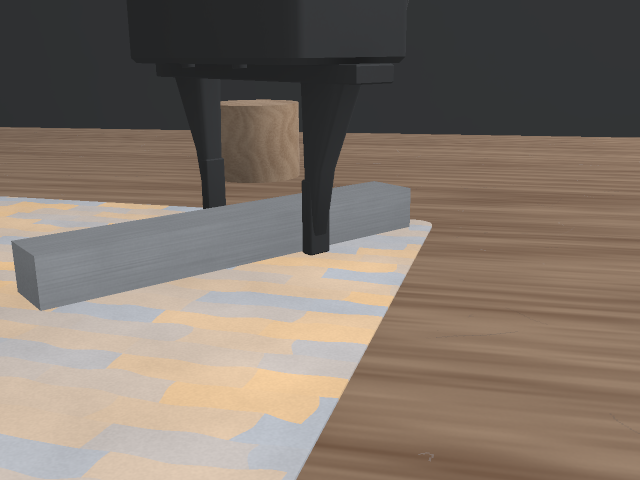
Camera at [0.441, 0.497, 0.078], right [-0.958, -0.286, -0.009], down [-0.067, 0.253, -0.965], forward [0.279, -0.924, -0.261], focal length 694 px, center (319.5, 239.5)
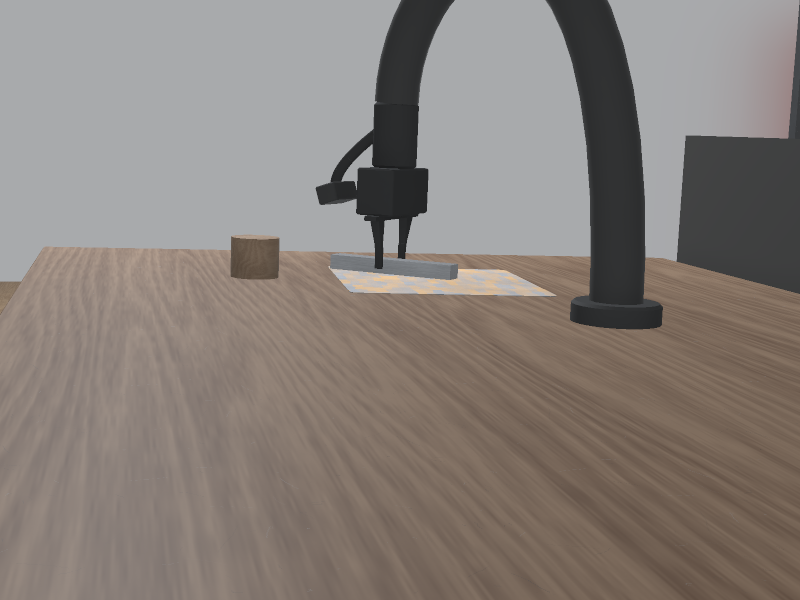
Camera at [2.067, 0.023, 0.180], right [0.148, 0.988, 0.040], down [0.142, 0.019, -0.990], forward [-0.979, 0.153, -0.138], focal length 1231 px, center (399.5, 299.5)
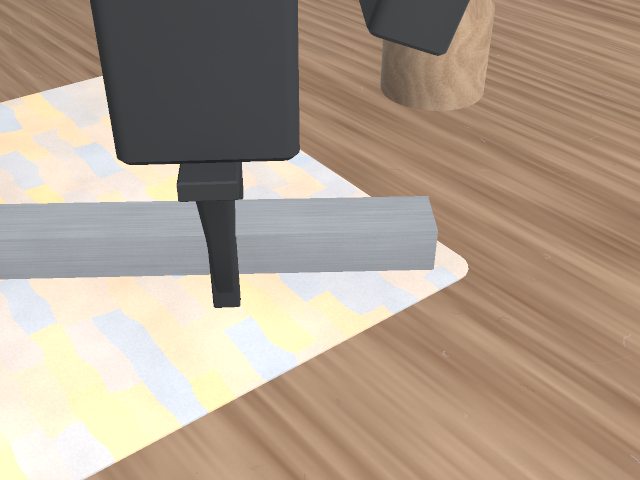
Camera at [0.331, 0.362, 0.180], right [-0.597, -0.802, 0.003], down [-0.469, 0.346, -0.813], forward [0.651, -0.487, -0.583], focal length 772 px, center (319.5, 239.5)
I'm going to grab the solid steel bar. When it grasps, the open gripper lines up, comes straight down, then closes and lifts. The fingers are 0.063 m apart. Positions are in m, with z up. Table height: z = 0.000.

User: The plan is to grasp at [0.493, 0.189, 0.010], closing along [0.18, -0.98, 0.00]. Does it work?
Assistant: No.
